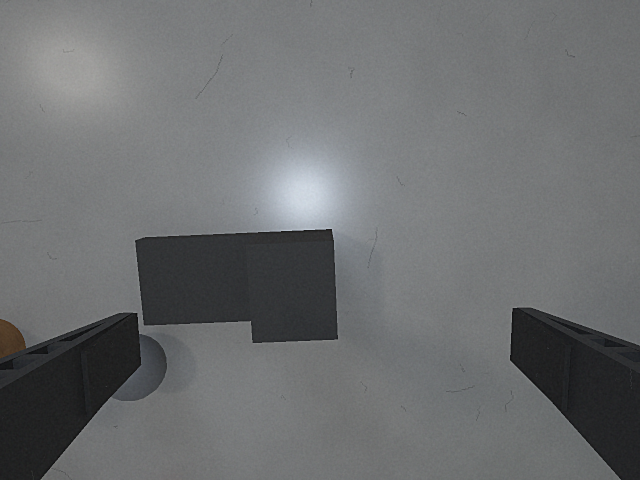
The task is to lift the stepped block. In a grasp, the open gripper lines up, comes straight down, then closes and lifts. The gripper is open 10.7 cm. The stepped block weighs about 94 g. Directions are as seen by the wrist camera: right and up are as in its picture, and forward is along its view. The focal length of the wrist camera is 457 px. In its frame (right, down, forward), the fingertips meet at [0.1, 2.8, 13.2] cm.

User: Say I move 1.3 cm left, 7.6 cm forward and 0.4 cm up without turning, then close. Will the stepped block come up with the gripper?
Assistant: Yes

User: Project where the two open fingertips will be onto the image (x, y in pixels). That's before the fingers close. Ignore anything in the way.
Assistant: [177, 293] and [412, 290]

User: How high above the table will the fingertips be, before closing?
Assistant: 3.6 cm

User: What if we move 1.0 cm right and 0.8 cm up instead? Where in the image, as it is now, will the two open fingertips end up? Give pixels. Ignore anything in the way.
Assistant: [172, 311] and [543, 306]

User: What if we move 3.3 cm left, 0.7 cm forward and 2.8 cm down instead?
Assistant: [38, 426] and [390, 422]

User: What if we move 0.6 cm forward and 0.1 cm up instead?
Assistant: [148, 330] and [501, 325]

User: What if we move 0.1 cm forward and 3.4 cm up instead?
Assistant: [140, 220] and [509, 214]
